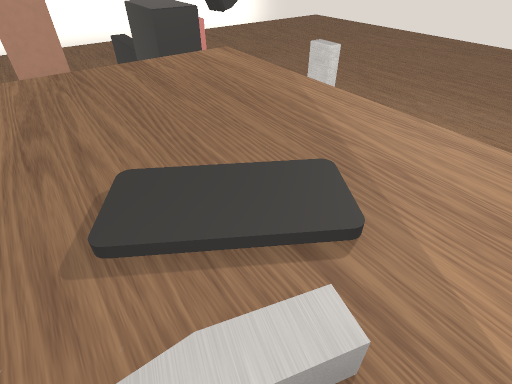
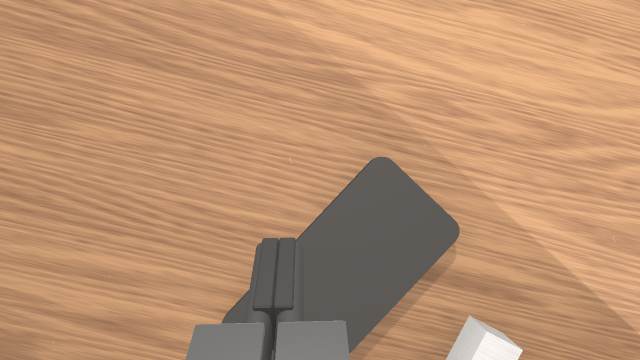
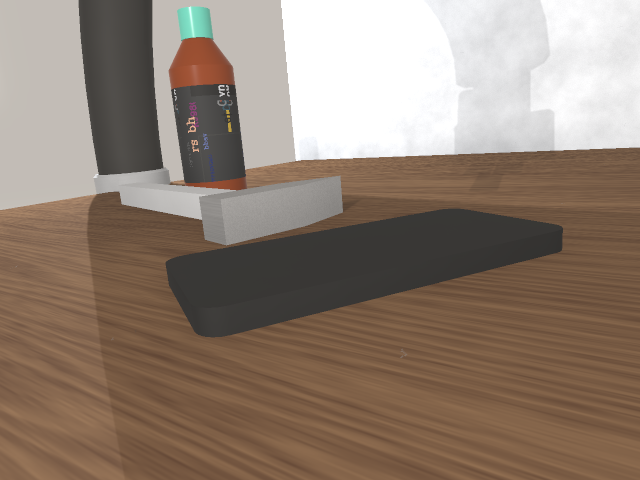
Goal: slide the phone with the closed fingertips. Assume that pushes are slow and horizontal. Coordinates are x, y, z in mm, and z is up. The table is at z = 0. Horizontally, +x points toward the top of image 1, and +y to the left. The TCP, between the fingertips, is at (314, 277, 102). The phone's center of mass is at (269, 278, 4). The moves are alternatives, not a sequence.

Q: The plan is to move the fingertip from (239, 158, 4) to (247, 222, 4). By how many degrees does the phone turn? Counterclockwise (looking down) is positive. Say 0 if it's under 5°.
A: 0

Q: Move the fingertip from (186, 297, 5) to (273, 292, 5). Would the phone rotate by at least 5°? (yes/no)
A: yes
